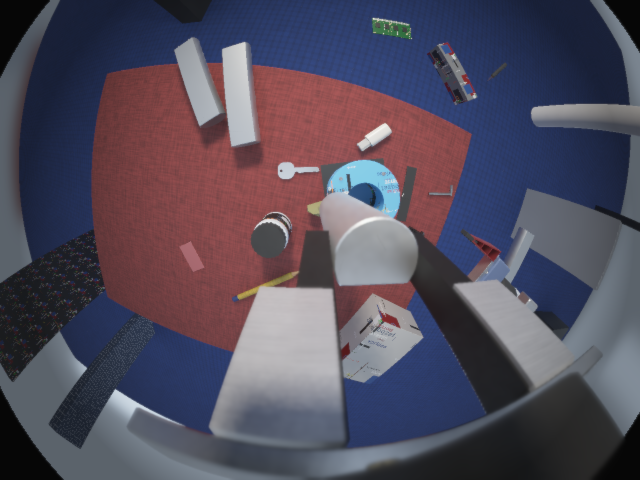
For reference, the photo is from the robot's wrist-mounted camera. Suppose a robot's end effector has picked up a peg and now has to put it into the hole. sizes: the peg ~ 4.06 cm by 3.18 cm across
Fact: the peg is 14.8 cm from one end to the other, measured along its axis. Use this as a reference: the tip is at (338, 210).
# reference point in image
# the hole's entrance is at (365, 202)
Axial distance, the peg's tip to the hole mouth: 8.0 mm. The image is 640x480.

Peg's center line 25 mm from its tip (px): (341, 214)
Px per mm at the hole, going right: 0.9
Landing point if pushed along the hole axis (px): (337, 209)
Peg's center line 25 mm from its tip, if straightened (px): (339, 214)
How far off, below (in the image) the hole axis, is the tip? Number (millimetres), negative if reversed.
8.6
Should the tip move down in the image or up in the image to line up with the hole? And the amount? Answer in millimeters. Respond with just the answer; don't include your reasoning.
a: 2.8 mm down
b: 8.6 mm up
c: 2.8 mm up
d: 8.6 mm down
b
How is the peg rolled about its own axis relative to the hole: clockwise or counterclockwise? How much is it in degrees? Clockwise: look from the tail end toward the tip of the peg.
10° clockwise
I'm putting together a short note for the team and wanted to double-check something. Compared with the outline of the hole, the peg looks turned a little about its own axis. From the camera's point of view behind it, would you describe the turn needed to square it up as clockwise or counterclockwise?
Counterclockwise
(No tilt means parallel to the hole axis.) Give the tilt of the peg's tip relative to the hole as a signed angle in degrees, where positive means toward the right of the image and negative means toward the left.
-3°
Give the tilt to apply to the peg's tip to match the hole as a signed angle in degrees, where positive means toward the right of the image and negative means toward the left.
+3°
